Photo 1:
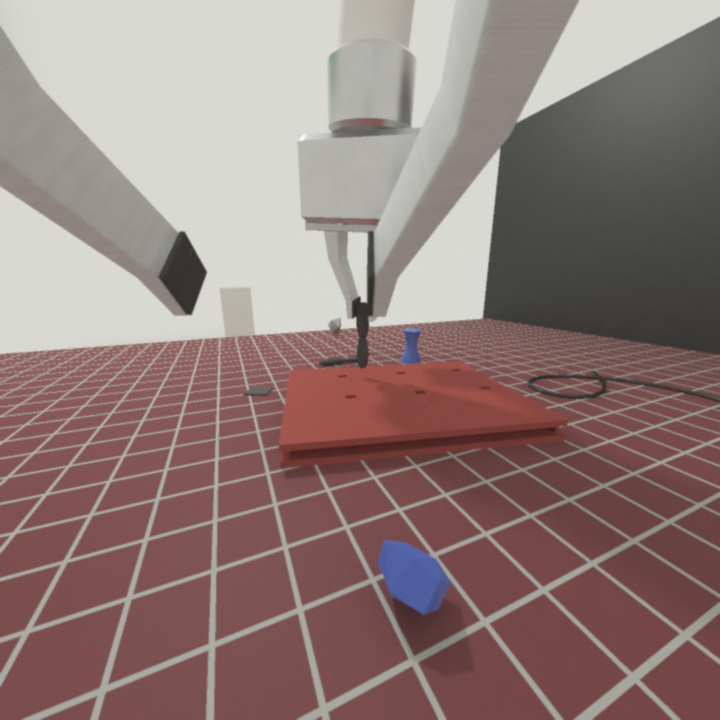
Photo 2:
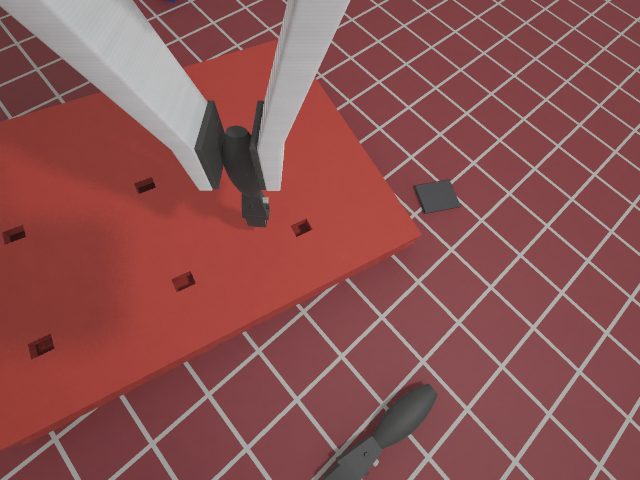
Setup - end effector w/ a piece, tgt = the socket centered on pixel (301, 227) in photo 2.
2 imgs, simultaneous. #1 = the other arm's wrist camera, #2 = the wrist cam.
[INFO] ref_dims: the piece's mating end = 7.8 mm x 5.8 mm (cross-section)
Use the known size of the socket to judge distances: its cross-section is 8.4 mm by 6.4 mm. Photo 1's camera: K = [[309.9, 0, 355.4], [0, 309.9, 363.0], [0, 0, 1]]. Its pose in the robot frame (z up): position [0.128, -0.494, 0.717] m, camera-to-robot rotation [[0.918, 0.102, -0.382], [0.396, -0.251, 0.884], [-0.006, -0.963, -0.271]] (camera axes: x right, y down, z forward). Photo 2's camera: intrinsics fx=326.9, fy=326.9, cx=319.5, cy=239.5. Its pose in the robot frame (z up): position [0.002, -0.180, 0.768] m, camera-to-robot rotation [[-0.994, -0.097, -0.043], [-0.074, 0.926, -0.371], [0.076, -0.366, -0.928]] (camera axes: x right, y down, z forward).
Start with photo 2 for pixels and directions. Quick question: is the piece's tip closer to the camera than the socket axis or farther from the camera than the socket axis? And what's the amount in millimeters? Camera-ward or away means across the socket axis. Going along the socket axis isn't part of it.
0 mm
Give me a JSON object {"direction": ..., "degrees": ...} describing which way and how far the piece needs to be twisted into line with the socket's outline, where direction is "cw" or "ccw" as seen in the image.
{"direction": "ccw", "degrees": 31}
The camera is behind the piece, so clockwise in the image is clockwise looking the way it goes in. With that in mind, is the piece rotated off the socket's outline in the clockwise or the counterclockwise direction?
It's rotated off in the clockwise direction.
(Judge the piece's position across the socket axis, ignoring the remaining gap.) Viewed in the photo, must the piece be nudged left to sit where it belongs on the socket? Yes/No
No
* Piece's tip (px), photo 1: (362, 368)
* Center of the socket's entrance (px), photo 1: (342, 376)
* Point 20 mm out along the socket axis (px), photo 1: (342, 355)
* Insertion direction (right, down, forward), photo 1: [0.01, 0.96, 0.27]
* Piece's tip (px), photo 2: (258, 223)
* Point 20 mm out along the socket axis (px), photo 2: (302, 208)
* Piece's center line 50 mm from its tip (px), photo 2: (242, 155)
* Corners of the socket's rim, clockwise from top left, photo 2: (290, 225), (306, 218), (312, 229), (296, 236)
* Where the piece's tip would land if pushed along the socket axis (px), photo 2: (260, 231)
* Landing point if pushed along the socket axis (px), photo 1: (362, 377)
